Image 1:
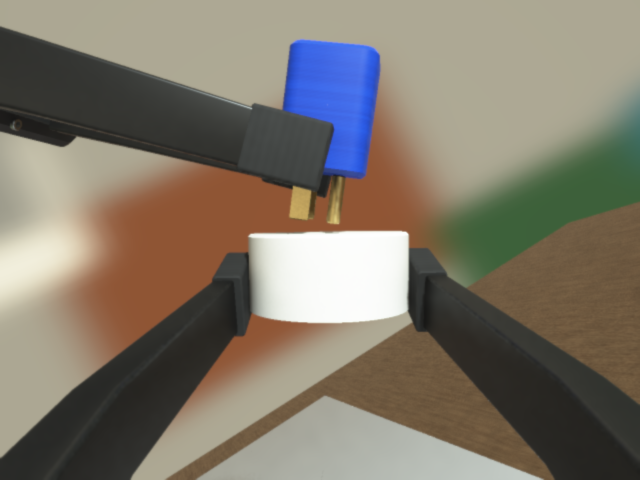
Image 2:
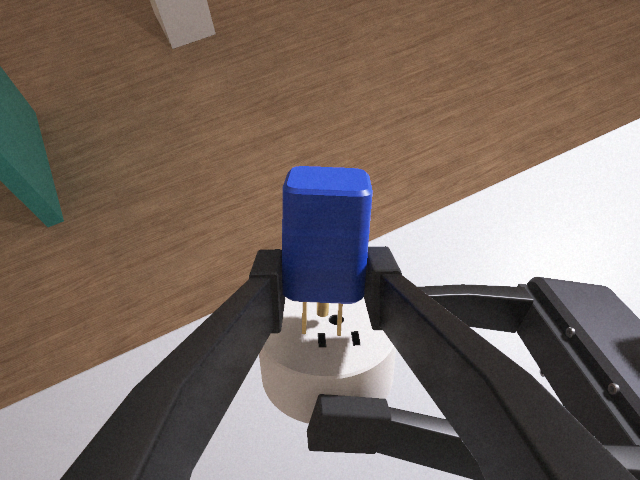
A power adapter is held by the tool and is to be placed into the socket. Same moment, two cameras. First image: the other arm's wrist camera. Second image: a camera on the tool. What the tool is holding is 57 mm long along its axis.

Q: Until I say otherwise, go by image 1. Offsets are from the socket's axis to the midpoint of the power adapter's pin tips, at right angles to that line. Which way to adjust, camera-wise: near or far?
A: Near.
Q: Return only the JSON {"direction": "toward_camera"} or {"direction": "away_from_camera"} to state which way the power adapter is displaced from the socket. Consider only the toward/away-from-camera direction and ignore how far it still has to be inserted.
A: {"direction": "away_from_camera"}
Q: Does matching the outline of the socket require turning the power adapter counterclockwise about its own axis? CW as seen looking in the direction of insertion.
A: Yes
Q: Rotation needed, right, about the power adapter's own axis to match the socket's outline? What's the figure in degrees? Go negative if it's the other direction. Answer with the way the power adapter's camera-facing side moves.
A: +5
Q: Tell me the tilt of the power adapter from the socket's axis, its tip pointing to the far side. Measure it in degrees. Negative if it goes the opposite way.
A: +4
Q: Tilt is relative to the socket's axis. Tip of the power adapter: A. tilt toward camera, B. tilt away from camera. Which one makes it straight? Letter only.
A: A
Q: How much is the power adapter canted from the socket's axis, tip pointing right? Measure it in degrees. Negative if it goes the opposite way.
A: -8
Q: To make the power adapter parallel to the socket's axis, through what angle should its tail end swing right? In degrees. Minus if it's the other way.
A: -8
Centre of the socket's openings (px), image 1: (316, 233)
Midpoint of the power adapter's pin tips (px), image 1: (316, 220)
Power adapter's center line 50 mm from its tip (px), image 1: (335, 75)
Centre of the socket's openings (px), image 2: (337, 329)
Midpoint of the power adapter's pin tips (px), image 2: (322, 323)
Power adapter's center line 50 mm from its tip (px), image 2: (327, 197)
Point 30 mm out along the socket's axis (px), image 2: (337, 265)
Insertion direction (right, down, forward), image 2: [0.02, 0.84, 0.54]
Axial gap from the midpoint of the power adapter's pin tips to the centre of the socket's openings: 4.2 mm
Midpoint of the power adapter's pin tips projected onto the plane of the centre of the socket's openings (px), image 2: (322, 331)
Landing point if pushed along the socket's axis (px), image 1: (316, 233)
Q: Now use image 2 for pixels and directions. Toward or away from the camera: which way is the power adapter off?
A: Toward the camera
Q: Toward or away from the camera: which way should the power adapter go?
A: Away from the camera
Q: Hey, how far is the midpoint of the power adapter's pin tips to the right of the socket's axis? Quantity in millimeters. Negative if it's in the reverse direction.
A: -5.9
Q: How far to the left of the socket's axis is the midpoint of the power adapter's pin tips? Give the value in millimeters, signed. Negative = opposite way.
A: +5.9
